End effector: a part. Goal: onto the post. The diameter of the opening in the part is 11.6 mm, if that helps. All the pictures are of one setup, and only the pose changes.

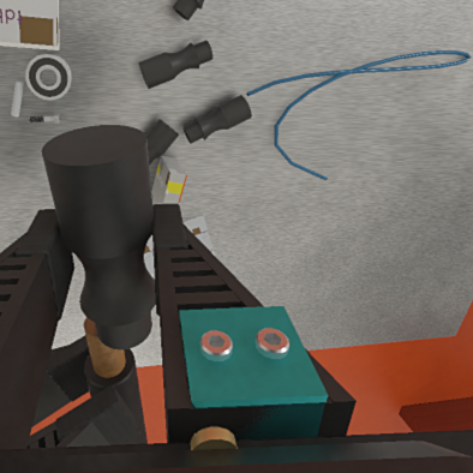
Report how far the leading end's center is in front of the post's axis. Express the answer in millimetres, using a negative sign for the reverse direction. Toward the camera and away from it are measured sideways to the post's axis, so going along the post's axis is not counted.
+5
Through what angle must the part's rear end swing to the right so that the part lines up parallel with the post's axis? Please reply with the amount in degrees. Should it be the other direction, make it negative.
0

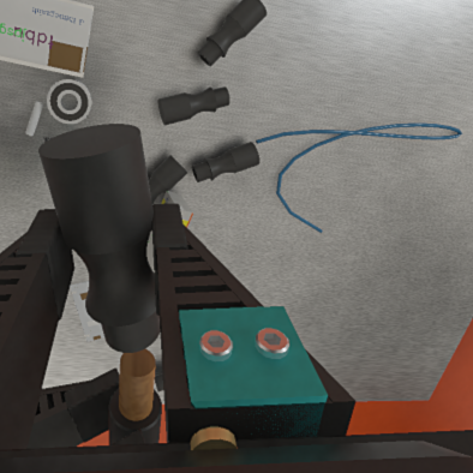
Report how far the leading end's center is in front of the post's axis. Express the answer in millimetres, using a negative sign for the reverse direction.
-2
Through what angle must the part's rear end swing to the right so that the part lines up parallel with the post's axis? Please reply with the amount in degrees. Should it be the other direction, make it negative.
+11

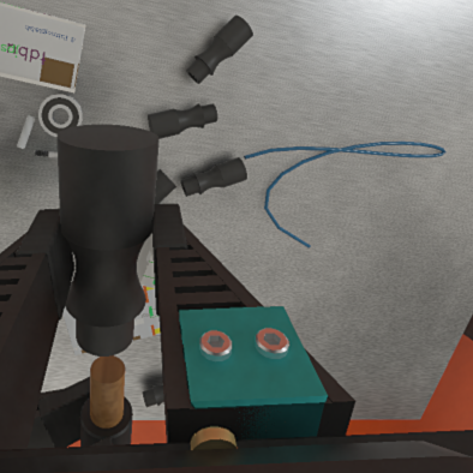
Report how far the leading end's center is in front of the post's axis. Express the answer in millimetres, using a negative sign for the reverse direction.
+1
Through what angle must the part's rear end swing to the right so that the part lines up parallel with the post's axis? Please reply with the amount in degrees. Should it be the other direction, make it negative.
0

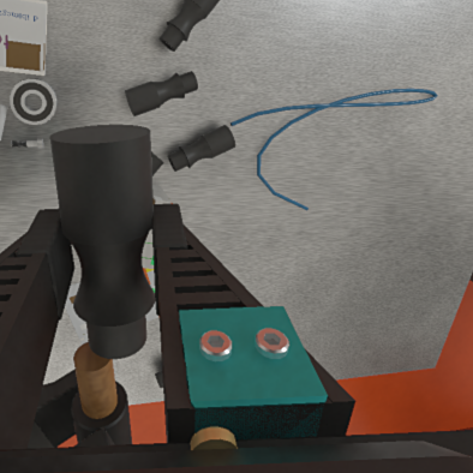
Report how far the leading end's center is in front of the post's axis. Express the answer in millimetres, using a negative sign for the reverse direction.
-1
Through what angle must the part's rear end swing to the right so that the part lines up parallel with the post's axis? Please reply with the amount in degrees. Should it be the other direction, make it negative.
-1

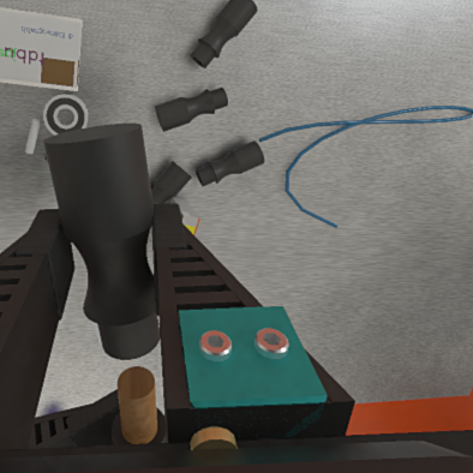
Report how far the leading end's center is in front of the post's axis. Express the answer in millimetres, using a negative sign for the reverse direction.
-5
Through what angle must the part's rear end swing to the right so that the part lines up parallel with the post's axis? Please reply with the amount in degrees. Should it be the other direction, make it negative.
+5

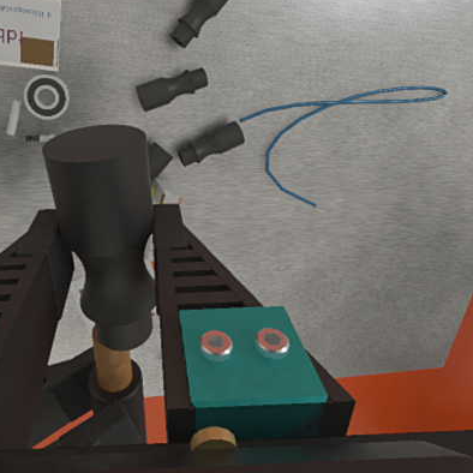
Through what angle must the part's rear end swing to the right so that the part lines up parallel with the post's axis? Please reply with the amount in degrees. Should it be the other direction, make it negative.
+3

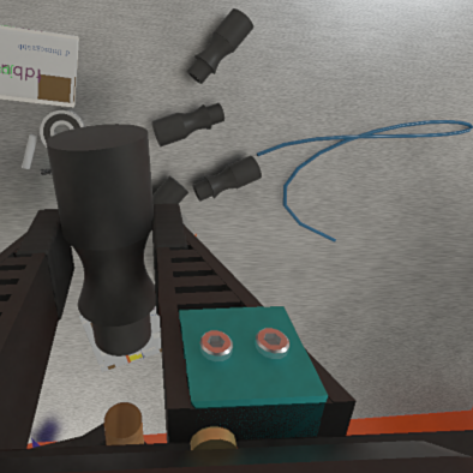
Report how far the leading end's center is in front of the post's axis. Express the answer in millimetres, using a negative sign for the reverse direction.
-12
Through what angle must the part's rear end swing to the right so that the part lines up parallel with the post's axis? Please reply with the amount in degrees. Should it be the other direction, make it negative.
+2

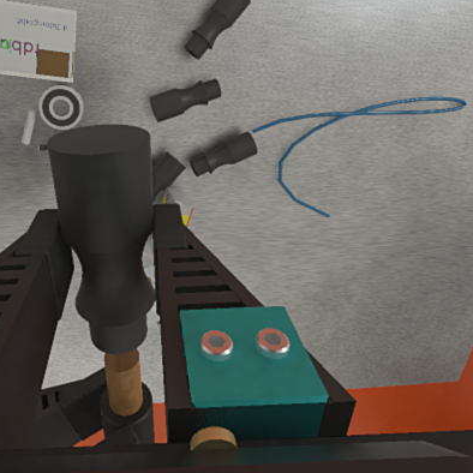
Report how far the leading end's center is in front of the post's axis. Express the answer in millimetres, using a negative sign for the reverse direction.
0
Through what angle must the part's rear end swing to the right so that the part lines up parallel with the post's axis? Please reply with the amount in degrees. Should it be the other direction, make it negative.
0
